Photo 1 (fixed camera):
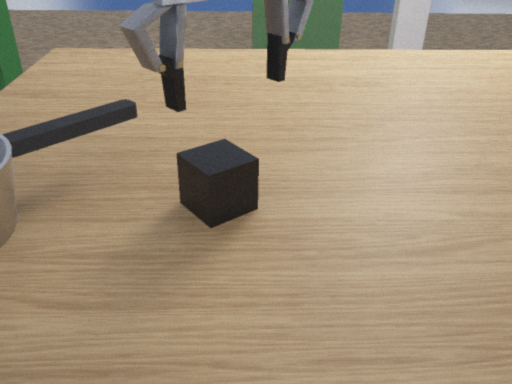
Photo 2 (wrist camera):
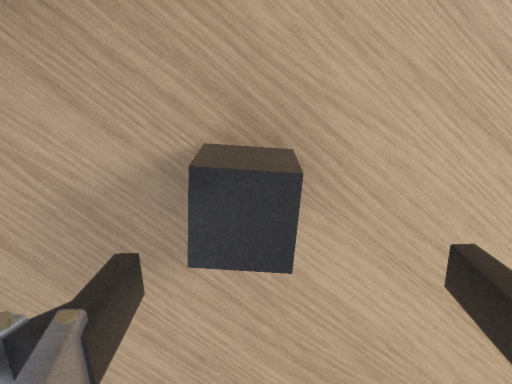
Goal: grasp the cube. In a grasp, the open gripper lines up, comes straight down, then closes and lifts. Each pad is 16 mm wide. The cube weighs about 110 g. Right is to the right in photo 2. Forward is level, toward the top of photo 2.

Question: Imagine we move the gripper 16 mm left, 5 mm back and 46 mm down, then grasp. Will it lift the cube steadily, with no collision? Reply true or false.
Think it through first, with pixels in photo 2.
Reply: Open fingertips: (137, 229) and (359, 223)
Their height above the table: 55 mm
Way in: clear.
Between the pads: nothing. They close 4 mm short of it.
Answer: false
